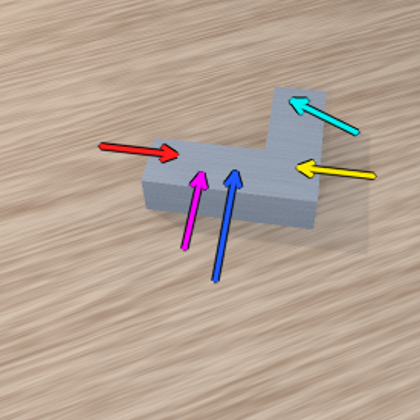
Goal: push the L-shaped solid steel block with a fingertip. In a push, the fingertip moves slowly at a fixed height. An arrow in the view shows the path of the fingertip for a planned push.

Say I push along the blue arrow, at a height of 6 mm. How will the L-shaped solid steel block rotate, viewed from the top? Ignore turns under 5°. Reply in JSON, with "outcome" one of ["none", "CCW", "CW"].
{"outcome": "CW"}
